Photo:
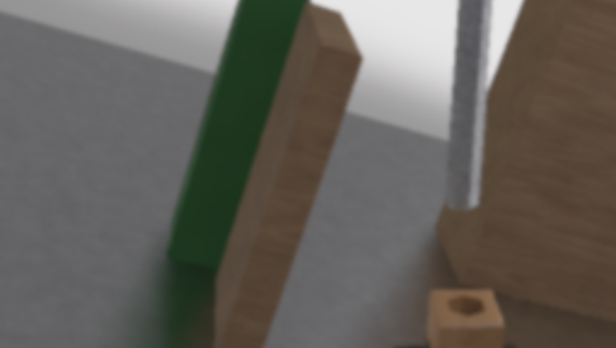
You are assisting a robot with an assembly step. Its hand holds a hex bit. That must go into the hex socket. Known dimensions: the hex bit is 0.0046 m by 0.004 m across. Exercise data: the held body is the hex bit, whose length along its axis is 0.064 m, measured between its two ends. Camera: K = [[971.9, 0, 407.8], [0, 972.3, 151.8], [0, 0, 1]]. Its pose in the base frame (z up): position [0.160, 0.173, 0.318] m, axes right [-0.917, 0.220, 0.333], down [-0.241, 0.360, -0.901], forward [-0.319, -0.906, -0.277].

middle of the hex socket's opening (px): (466, 305)
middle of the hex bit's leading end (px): (461, 205)
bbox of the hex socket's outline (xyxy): [447, 295, 485, 315]
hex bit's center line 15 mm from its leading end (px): (468, 98)
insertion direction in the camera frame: [-0.05, 0.93, 0.36]
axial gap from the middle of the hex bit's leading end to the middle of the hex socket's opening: 4.3 mm
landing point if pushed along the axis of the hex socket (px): (459, 233)
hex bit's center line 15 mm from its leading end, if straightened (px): (468, 100)
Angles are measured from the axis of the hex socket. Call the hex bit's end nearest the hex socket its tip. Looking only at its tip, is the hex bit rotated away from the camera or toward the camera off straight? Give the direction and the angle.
Toward the camera, 5.6°
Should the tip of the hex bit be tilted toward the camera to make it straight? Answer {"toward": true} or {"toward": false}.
{"toward": false}
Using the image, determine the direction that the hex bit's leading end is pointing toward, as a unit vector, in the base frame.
[-0.27, 0.09, -0.96]
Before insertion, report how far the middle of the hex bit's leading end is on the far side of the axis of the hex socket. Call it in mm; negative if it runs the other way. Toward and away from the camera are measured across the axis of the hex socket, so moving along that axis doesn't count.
19.6
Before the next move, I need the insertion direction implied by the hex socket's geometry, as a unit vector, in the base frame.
[-0.30, 0.00, -0.95]
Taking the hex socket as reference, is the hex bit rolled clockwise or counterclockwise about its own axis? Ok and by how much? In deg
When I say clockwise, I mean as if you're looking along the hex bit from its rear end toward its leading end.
Hard to tell from this view: somewhere between 9.0 degrees counterclockwise and 38.0 degrees counterclockwise. I'd look again from closer, or from another side.
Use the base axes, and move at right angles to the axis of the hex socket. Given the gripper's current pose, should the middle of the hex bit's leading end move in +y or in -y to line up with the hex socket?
+y
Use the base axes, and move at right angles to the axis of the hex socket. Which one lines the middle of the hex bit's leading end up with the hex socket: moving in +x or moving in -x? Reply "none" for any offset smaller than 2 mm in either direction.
+x
